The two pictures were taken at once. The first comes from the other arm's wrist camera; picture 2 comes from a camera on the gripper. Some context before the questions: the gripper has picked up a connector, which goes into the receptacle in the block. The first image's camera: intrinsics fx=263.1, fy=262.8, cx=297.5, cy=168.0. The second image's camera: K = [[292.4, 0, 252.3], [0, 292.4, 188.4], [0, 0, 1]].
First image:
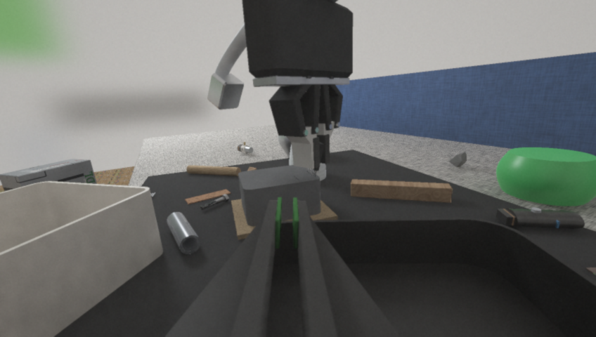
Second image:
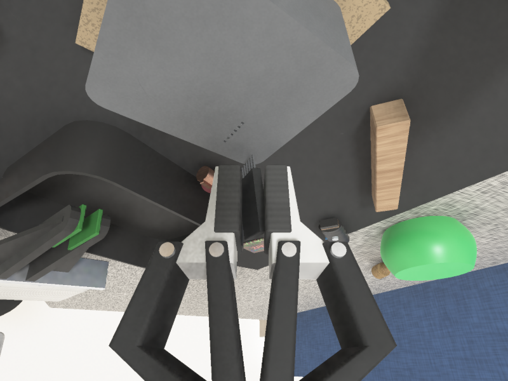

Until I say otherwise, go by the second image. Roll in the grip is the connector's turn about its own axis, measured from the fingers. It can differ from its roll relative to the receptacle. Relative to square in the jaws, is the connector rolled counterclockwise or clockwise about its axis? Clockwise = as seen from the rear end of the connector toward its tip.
Clockwise

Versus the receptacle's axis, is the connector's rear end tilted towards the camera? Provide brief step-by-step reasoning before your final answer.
Tip at [247, 161]
30 mm back along its center line: [255, 232]
If it were straight, that would be at [246, 228]
The difference has a component of 5.7 px away from the camera
At about 1.03 px/mm, that's 5.7 / 1.03 = 5.5 mm
Its rear end leans asin(5.5 / 30) = 11° that way, so its tip points towards the camera
=> No

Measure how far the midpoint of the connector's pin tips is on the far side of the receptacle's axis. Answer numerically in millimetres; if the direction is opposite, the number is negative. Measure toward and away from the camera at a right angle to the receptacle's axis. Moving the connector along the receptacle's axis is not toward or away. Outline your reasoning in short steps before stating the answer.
The second image: tip at [247, 161], receptacle at [233, 132]
The first image: tip at [310, 174], receptacle at [295, 177]
Let g be the gap along the axis, d the offset away from the second image's camera, and s the offset to the right in the second image
s ≈ 5.8 mm
In the second image it looks 11.4 mm out along the axis: 0.75 g + 0.66 d - 0.02 s = 11.4
In the first image it looks 2.1 mm out along the axis: 0.95 g - 0.2 d + 0.23 s = 2.1
Solving: g = 3.6 mm, d = 13.3 mm
=> 13.3

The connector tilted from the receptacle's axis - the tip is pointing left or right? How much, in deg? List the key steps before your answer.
Tip at [247, 161]
30 mm back along its center line: [255, 232]
If it were straight, that would be at [246, 228]
The difference has a component of 9.9 px right
At about 2.67 px/mm, that's 9.9 / 2.67 = 3.7 mm
Its rear end leans asin(3.7 / 30) = 7° that way, so its tip points left
=> Left, 7 degrees

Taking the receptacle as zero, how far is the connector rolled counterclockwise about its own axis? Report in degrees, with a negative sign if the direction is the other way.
14

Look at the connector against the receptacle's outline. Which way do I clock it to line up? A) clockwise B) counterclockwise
A

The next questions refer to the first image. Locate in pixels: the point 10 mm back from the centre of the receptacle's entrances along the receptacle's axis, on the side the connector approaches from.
[295, 167]

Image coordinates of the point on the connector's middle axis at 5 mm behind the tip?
[311, 169]

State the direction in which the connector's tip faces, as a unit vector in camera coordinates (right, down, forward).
[-0.17, 0.94, 0.29]

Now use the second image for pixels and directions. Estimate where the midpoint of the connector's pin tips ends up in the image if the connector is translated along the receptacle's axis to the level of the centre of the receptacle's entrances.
[247, 154]

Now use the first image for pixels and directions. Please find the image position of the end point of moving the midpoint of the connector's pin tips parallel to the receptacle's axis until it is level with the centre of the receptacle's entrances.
[311, 178]
